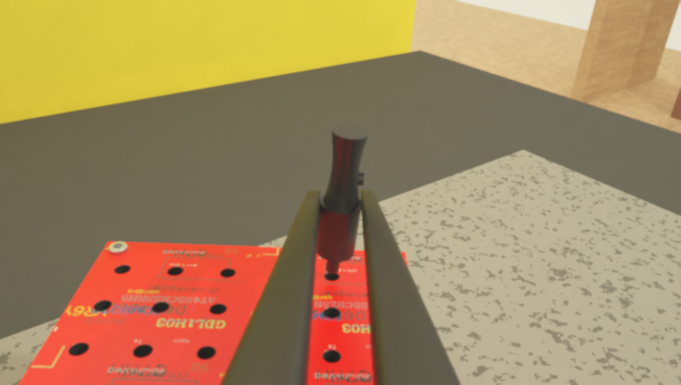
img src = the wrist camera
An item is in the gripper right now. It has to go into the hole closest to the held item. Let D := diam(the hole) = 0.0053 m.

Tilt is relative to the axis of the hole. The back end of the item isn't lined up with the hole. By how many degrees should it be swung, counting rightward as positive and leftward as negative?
-3°

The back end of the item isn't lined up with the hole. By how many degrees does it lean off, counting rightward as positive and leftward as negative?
+3°

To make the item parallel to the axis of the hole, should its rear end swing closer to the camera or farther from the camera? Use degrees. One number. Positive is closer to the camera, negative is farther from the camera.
-4

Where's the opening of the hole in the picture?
(331, 276)

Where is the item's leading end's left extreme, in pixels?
(325, 269)

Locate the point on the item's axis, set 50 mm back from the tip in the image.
(349, 140)

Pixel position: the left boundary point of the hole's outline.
(324, 275)

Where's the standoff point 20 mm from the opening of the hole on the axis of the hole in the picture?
(334, 227)

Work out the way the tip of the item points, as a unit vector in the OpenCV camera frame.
[-0.11, 0.84, 0.53]

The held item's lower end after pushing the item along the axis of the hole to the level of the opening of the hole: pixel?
(331, 278)
